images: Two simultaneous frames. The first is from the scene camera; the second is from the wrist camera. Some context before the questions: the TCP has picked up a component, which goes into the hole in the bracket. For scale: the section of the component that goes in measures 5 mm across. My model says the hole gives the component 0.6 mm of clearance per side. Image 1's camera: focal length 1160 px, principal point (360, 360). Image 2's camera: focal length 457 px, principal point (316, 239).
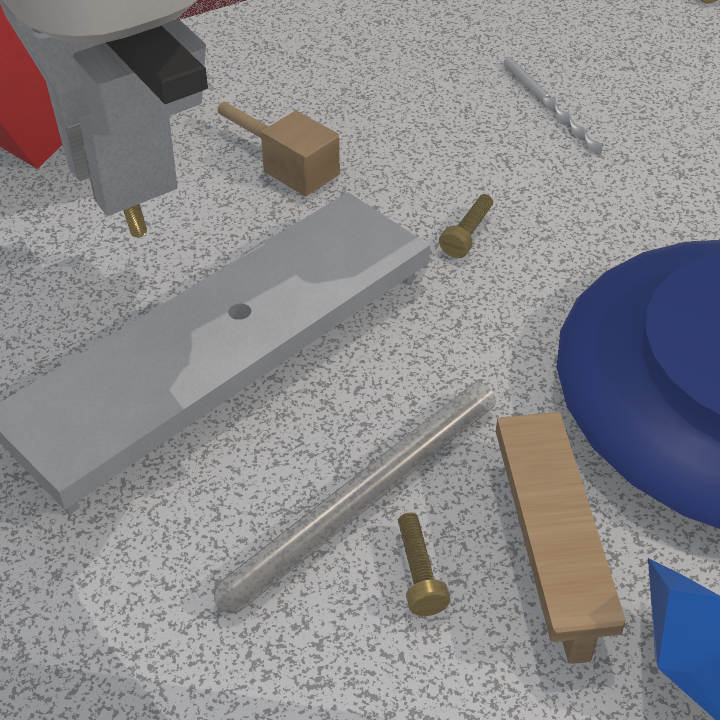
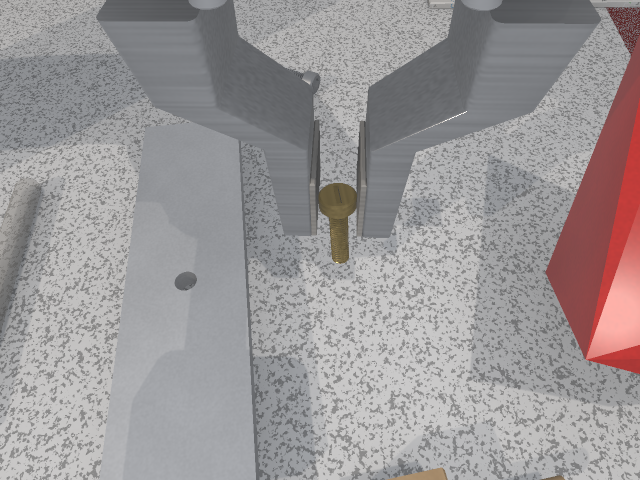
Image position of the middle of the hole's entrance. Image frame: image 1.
(239, 311)
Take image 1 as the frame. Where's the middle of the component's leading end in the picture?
(138, 231)
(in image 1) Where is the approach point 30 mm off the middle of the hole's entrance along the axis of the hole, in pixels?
(230, 224)
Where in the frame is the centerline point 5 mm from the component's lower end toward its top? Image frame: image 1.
(135, 219)
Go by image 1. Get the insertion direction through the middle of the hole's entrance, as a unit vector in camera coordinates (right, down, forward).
[0.00, 0.69, 0.73]
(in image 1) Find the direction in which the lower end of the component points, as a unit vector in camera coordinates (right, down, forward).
[0.06, 0.61, 0.79]
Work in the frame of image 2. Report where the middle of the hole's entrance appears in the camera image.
(185, 280)
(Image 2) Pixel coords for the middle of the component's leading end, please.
(340, 257)
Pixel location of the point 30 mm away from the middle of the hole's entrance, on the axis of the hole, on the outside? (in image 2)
(152, 212)
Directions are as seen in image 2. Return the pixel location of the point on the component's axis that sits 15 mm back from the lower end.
(338, 220)
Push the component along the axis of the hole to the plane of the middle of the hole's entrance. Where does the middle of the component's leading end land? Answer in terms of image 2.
(340, 260)
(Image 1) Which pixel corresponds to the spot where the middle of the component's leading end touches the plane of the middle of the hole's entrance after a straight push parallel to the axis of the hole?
(139, 235)
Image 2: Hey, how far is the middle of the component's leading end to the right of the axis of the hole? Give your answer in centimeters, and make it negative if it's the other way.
4.4
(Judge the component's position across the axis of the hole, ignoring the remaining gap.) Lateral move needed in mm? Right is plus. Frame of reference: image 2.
-44 mm
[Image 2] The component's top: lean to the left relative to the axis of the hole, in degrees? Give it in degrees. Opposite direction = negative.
1
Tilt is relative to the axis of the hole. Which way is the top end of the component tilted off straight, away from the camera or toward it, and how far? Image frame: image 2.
Away from the camera, 6 degrees
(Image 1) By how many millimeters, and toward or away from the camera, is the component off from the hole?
37 mm away from the camera.
